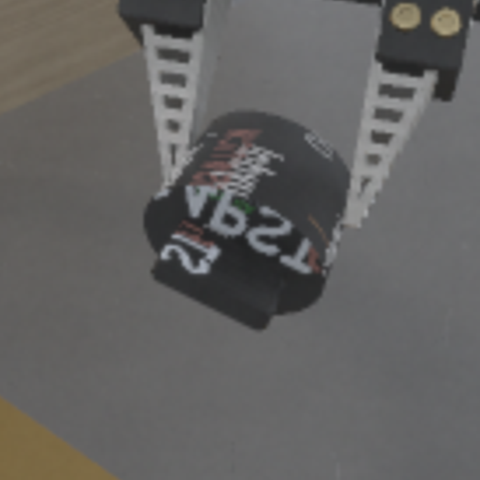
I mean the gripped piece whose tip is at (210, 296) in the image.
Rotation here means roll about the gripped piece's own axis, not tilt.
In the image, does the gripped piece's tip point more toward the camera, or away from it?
Toward

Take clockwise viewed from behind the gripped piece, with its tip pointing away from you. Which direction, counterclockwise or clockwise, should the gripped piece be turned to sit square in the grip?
Clockwise

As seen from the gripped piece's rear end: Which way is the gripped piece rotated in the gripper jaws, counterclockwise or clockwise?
Counterclockwise

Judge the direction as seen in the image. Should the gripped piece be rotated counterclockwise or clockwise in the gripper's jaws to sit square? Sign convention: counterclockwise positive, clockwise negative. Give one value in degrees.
+17.7

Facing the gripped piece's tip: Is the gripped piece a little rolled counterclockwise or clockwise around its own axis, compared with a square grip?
Clockwise
